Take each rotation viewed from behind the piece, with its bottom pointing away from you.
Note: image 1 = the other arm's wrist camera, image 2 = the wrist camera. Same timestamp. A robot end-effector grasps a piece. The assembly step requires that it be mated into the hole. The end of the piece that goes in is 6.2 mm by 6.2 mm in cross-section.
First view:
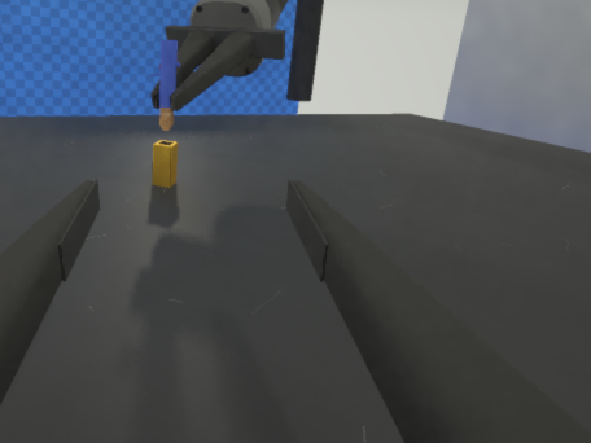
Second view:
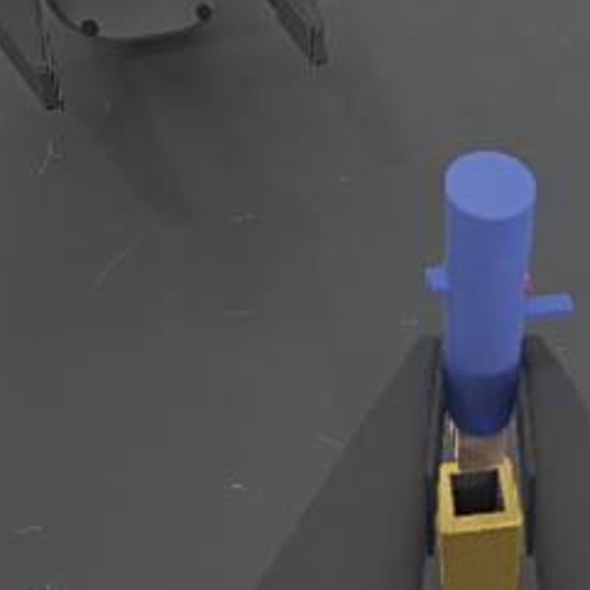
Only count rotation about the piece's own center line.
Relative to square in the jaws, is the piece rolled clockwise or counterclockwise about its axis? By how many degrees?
Counterclockwise, 10.7°
